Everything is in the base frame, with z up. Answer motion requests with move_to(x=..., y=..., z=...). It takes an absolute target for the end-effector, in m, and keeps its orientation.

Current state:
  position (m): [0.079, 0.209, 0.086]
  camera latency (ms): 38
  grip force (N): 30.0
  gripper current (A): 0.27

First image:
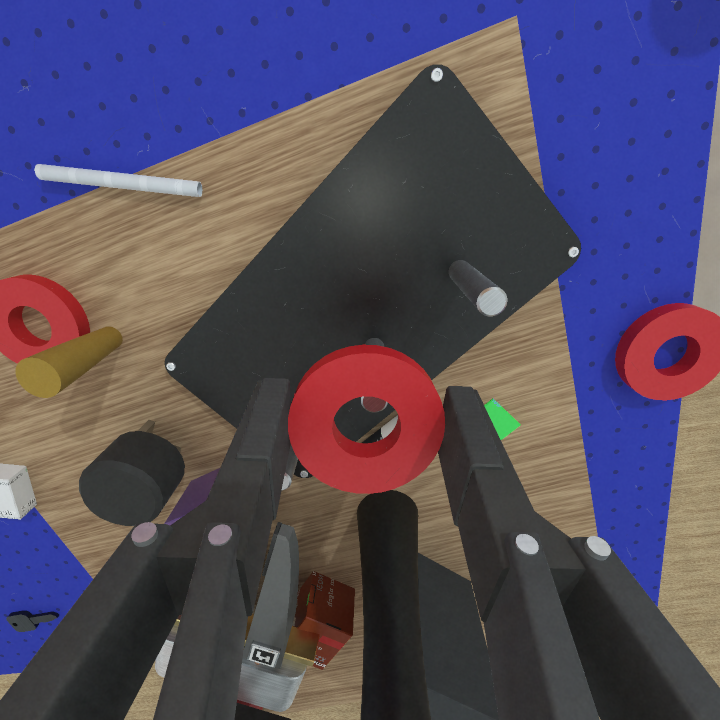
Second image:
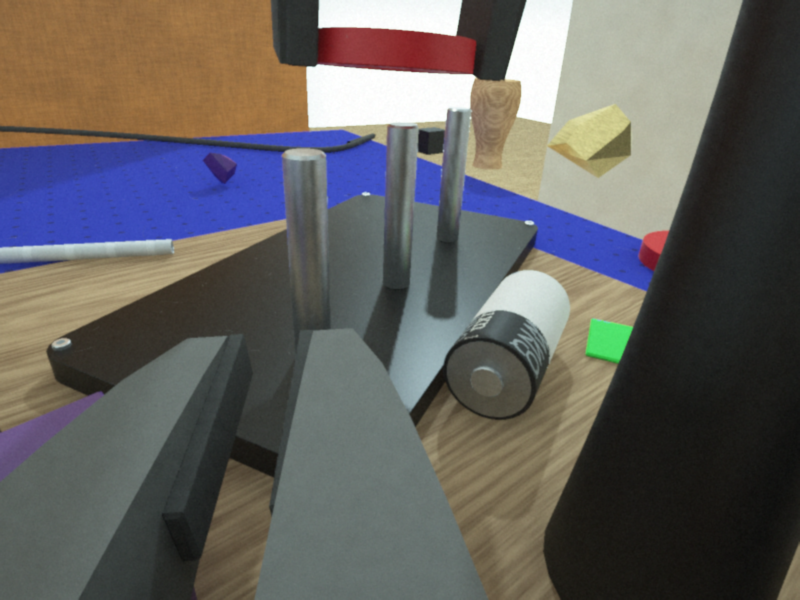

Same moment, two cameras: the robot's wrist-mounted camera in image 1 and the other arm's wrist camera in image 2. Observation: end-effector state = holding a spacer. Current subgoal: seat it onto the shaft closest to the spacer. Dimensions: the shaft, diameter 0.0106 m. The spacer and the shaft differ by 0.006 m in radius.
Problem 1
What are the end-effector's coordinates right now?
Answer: [0.079, 0.209, 0.086]
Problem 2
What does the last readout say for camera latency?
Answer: 38 ms
